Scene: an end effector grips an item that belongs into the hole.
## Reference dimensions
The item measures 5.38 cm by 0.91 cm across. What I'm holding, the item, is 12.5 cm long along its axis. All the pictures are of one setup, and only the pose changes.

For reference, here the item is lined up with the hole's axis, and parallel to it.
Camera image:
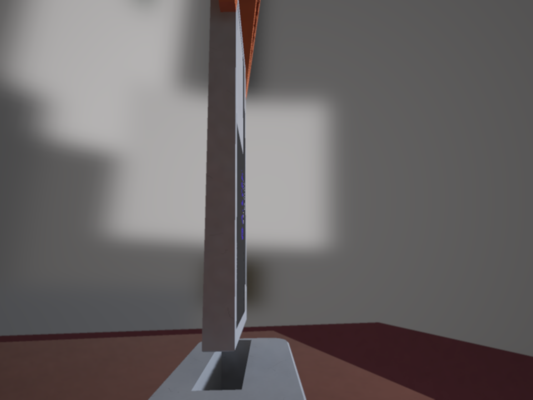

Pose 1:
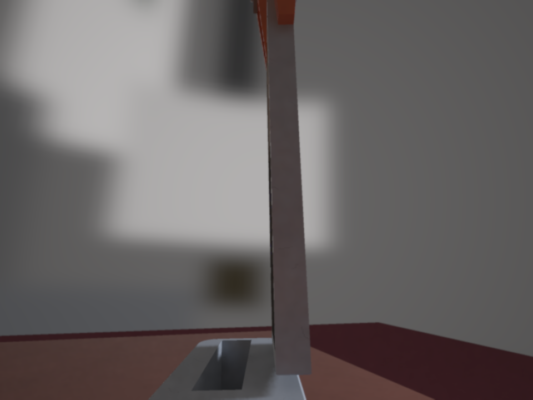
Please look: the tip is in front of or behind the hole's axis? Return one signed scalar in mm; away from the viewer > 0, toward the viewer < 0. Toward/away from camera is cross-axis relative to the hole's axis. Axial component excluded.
-6.1

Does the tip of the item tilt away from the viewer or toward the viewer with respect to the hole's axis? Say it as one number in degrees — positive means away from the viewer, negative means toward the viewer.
-3

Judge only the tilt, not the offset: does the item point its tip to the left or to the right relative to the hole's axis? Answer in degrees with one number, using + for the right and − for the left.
0

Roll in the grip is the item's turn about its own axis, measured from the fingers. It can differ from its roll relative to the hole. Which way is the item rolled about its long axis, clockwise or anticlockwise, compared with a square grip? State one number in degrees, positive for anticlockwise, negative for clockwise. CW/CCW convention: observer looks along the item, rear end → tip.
0

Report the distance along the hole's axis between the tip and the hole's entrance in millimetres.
2.6 mm

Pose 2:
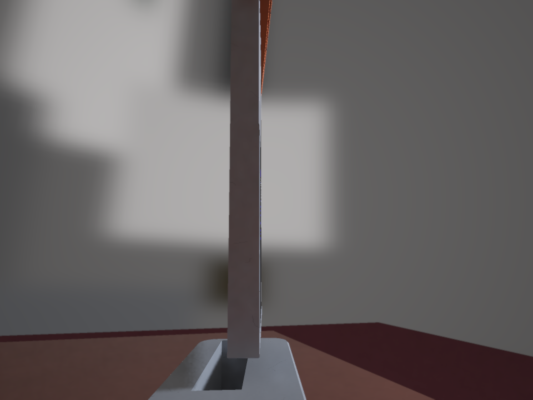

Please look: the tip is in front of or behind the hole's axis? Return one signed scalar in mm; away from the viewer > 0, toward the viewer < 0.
1.8

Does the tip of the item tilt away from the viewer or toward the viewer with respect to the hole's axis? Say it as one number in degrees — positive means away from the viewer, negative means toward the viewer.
4

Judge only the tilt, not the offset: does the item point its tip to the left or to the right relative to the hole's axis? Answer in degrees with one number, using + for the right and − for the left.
0

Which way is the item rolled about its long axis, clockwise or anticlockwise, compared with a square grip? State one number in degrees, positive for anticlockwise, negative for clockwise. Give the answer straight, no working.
0

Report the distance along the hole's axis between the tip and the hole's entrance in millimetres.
8.3 mm

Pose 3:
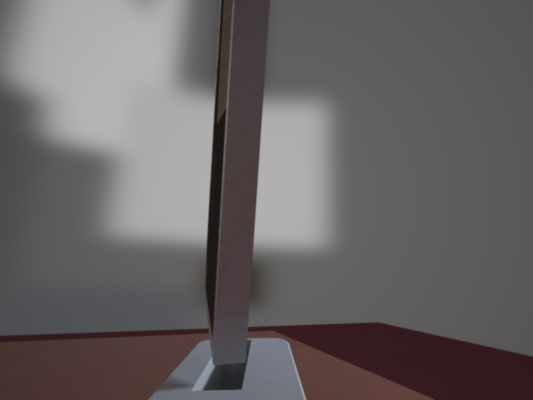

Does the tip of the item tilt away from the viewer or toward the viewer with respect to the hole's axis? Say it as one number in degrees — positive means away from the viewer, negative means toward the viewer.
17

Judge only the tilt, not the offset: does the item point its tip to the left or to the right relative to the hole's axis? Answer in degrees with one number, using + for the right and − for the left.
-3

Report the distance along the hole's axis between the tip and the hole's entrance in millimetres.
13.0 mm
